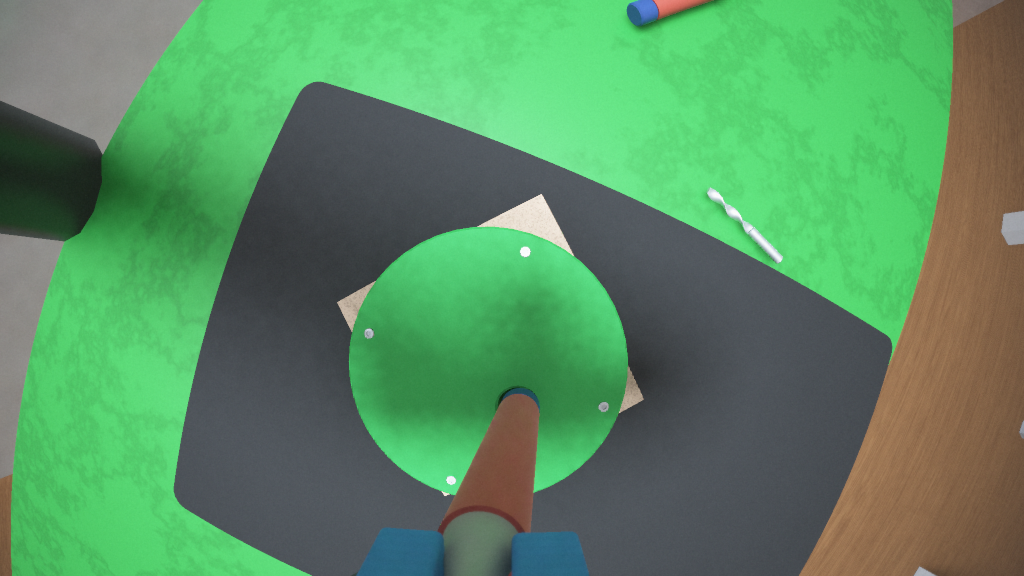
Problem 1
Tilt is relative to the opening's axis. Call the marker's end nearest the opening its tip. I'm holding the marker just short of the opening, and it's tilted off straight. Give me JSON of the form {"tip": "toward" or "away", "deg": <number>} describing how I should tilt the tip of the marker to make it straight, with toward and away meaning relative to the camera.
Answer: {"tip": "toward", "deg": 4}

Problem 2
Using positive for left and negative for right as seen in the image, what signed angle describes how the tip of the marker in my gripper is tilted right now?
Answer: -5°

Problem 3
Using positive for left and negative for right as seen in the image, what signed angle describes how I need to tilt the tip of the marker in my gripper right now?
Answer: 5°

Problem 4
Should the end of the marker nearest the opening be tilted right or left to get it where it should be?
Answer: left

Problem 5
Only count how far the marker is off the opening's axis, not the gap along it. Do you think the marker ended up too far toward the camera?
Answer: Yes

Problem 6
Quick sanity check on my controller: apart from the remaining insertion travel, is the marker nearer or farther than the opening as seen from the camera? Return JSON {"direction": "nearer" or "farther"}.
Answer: {"direction": "nearer"}

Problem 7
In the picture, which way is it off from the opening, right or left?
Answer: right

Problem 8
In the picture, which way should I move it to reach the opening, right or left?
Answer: left

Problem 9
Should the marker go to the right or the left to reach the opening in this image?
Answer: The left
